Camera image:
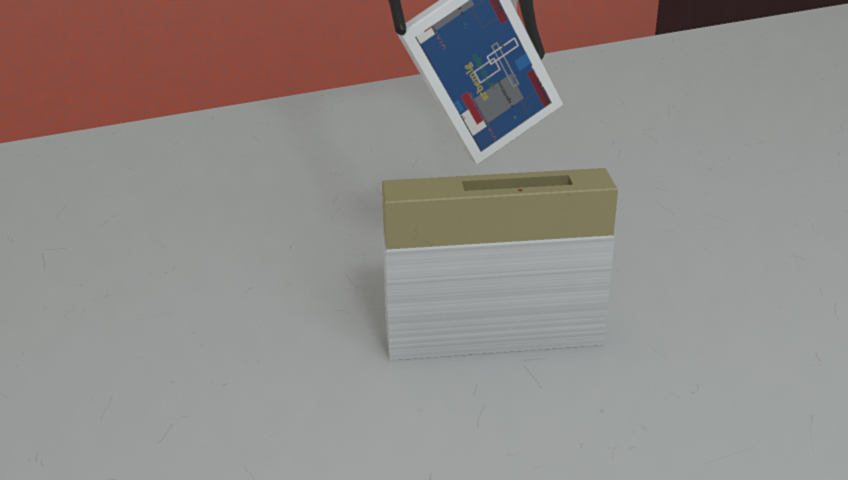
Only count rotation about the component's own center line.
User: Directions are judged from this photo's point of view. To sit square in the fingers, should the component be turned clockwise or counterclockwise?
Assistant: Counterclockwise
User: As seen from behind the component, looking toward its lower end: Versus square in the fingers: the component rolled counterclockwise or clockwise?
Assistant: Clockwise
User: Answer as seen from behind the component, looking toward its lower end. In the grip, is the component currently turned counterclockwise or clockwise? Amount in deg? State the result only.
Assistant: 7° clockwise
